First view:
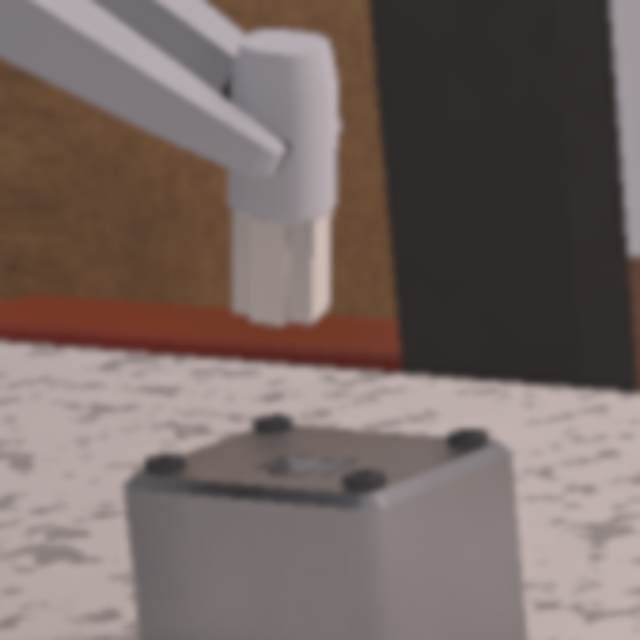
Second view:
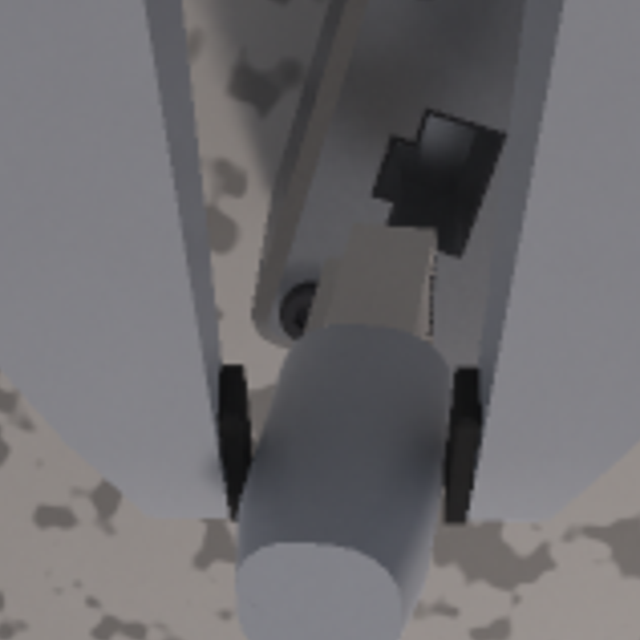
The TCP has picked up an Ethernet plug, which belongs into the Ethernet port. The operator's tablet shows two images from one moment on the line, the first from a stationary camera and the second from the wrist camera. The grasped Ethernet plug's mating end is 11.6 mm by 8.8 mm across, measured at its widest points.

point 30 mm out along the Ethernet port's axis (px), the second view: [453, 321]
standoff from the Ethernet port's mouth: 23.0 mm
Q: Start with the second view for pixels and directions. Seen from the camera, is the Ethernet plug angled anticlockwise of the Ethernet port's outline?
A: Yes
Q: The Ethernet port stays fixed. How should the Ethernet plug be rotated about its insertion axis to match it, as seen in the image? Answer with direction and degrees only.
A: clockwise 17 degrees
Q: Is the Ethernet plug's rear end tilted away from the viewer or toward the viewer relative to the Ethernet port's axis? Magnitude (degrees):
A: away, 9 degrees
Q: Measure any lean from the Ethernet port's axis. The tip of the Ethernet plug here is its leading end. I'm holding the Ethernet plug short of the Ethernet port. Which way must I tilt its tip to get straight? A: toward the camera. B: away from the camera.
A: B
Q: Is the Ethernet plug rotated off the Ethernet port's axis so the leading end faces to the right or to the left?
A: right
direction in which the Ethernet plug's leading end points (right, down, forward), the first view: [-0.07, 0.91, 0.41]
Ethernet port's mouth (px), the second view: [443, 184]
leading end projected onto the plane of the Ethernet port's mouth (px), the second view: [393, 185]
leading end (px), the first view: [280, 311]
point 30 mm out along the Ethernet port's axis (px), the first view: [286, 255]
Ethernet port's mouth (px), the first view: [306, 464]
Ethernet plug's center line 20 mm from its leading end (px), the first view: [282, 172]
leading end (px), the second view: [394, 286]
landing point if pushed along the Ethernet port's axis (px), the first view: [296, 473]
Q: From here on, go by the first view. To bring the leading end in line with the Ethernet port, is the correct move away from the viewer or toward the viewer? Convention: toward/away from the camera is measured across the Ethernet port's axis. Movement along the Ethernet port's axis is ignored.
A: away
